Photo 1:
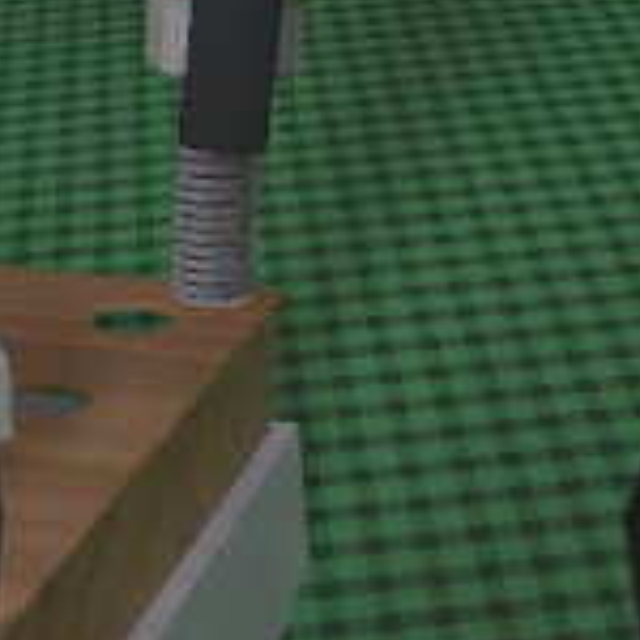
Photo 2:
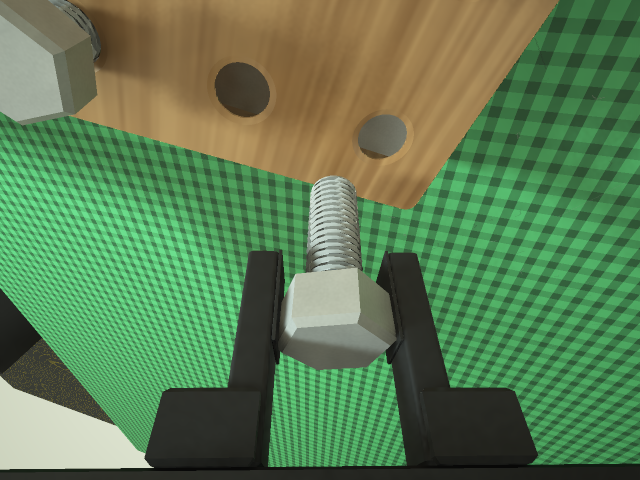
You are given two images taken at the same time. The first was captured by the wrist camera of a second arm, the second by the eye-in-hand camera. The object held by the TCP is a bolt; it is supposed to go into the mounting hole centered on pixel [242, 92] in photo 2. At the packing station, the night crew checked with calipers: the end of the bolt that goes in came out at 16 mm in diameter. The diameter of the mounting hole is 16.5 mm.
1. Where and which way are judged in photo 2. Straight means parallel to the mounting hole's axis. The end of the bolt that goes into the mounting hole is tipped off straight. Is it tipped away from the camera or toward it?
toward
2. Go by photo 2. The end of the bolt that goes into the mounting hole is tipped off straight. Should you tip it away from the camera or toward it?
away
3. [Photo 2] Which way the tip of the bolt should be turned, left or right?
It should be turned to the left.
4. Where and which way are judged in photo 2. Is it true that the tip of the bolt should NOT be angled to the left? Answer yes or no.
no
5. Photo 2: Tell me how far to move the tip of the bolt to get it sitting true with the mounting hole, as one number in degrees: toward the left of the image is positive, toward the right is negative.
2°
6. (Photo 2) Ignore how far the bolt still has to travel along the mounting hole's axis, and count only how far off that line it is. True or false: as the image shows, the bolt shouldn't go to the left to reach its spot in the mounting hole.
False
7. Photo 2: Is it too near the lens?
No
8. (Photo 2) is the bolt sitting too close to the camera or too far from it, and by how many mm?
too far from the camera, 26 mm
